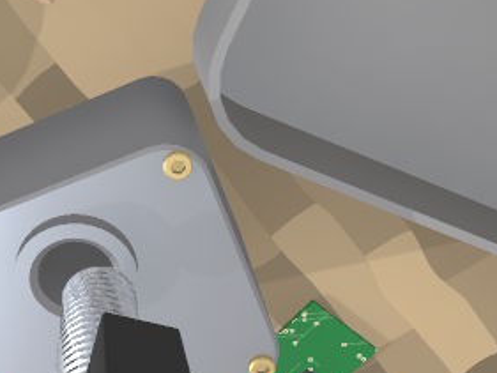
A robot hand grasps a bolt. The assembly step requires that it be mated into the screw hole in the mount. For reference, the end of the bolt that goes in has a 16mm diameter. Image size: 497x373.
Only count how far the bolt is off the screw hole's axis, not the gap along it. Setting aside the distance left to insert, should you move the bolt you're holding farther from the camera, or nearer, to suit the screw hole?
Nearer
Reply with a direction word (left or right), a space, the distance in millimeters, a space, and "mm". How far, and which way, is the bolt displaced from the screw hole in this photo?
right 5.3 mm
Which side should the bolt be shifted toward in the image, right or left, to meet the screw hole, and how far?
Left, 5.3 mm
